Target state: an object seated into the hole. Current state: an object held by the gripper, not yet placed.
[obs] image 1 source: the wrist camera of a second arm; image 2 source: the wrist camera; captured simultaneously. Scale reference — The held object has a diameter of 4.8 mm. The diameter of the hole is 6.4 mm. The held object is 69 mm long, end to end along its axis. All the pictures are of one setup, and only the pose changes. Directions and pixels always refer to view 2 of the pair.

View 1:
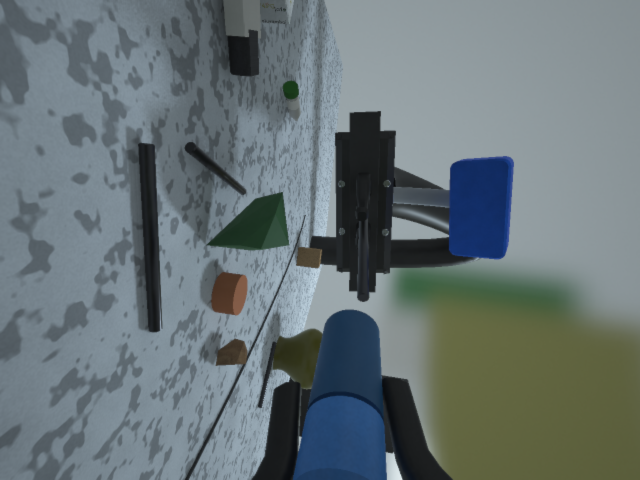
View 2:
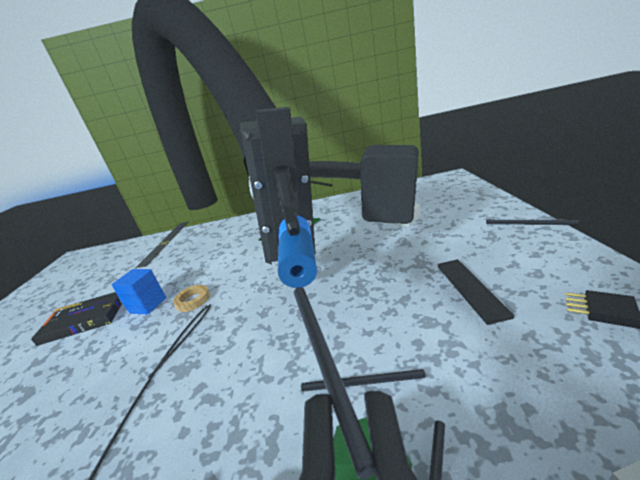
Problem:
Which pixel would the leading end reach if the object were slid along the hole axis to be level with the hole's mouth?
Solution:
(297, 264)

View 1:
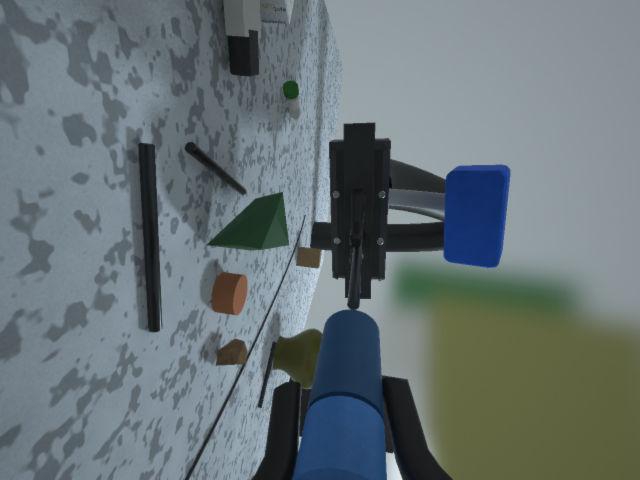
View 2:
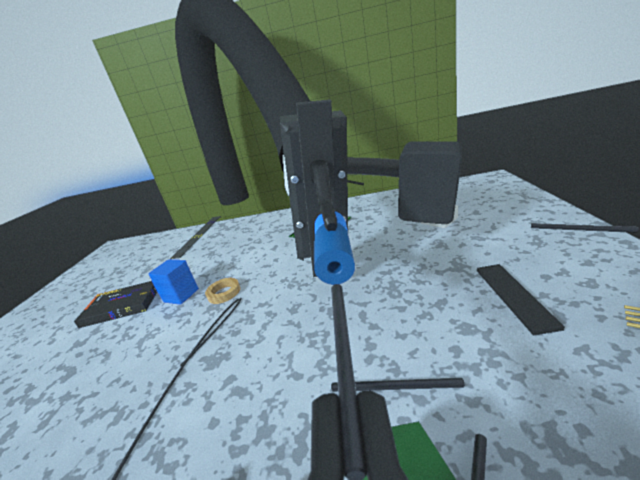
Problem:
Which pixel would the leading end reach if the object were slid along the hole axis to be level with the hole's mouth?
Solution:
(334, 267)
